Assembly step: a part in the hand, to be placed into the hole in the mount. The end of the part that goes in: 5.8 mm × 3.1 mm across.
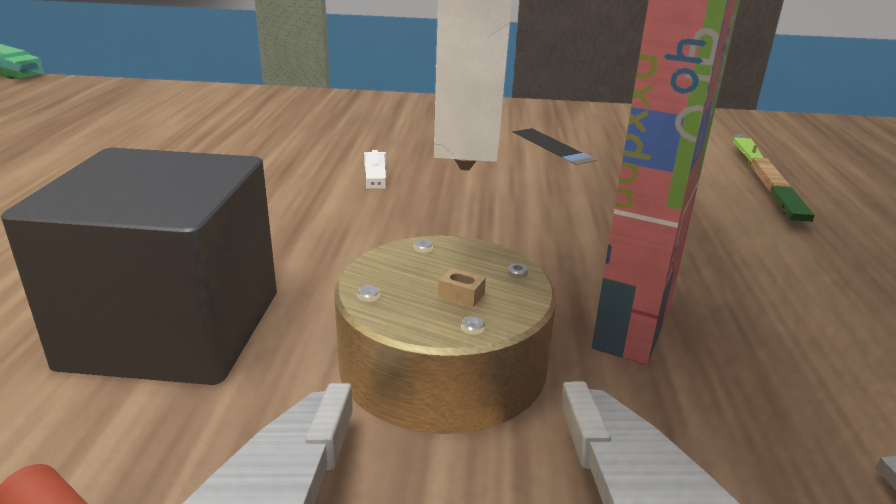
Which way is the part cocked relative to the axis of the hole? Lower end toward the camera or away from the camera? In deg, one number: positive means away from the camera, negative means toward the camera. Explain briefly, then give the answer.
Lower end at (464, 169)
30 mm back along its center line: (472, 49)
If it were straight, that would be at (470, 43)
The difference has a component of 4.1 px toward the camera
At about 0.95 px/mm, that's 4.1 / 0.95 = 4.3 mm
Its top leans asin(4.3 / 30) = 8° that way, so its lower end points away from the camera
Answer: 8

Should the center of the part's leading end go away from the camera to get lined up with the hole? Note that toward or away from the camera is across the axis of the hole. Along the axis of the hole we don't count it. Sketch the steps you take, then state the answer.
Lower end at (464, 169), hole at (462, 278)
Gap along the axis ≈ 20.3 mm
Pushed straight in, it lands at (461, 242)
Its miss has a component of 36.2 px away from the camera
Scale that way ≈ 1.97 px/mm
Offset = 36.2 / 1.97 = 18.4 mm
Answer: no

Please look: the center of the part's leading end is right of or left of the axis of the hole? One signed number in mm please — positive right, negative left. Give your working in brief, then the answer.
Lower end at (464, 169), hole at (462, 278)
Gap along the axis ≈ 20.3 mm
Pushed straight in, it lands at (461, 242)
Its miss has a component of 2.4 px left
Scale that way ≈ 4.04 px/mm
Offset = 2.4 / 4.04 = 0.6 mm
Answer: -0.6

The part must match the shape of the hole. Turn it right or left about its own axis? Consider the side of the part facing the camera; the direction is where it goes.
left
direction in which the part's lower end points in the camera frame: [-0.04, 0.80, 0.60]
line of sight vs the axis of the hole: 59°
